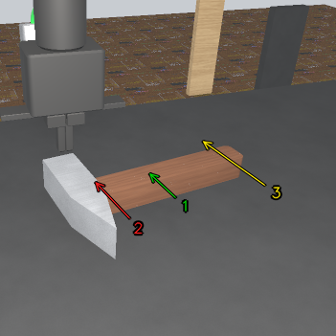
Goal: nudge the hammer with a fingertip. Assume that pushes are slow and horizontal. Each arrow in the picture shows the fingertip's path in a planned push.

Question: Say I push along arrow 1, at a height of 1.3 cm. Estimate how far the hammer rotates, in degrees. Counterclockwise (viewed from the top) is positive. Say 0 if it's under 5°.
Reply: 23
